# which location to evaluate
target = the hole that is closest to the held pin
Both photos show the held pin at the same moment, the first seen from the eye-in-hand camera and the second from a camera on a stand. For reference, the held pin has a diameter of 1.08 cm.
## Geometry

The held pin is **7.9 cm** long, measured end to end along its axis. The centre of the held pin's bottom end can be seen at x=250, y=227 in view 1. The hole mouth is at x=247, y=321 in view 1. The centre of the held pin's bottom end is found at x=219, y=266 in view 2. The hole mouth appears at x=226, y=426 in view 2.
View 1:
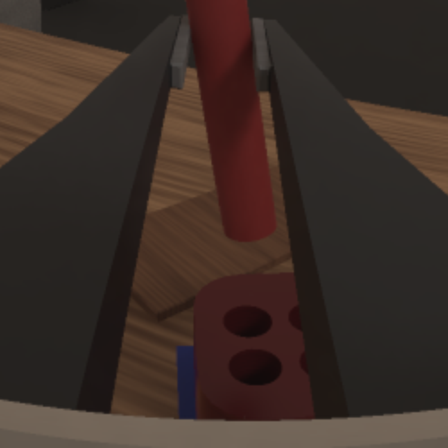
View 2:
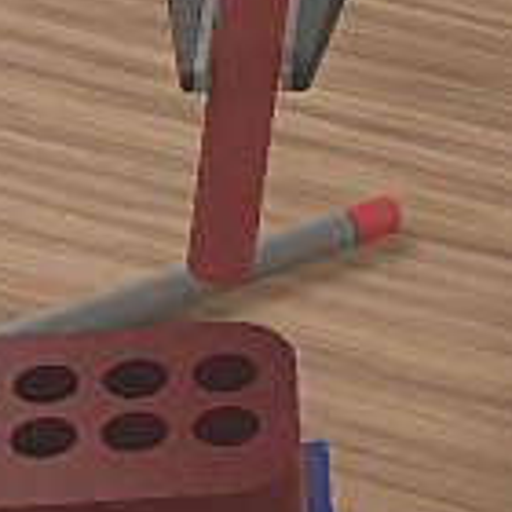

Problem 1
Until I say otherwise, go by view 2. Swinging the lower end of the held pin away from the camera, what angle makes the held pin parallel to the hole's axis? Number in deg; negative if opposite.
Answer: -3
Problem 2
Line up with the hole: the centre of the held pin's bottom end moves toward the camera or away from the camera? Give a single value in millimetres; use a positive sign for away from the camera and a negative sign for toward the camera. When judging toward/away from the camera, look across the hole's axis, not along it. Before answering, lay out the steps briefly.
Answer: View 2: lower end at x=219, y=266, hole at x=226, y=426
View 1: lower end at x=250, y=227, hole at x=247, y=321
Let g be the gap along the axis, d the offset away from view 2's camera, and s the offset to the right in view 2
s ≈ 1.2 mm
In view 2 it looks 25.9 mm out along the axis: 0.8 g + 0.59 d = 25.9
In view 1 it looks 19.3 mm out along the axis: 0.74 g - 0.66 d - 0.12 s = 19.3
Solving: g = 29.6 mm, d = 3.7 mm
So: -3.7
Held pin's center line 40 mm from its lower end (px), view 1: x=221, y=39
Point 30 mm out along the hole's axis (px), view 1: x=253, y=215
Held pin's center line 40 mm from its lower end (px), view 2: x=246, y=61
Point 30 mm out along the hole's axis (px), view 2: x=213, y=276
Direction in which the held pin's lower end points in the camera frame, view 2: [-0.12, 0.80, 0.59]
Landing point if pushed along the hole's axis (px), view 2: x=232, y=412
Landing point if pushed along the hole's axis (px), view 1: x=244, y=331
